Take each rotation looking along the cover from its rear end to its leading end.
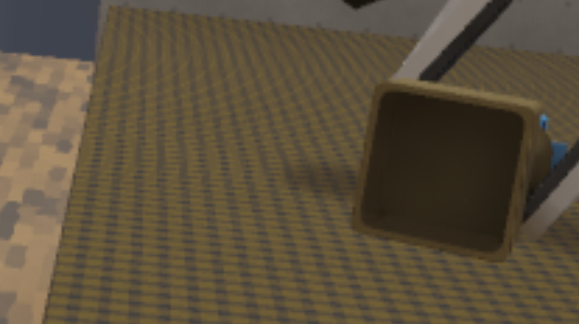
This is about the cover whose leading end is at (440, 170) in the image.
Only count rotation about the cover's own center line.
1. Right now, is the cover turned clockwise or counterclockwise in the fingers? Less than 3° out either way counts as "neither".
clockwise
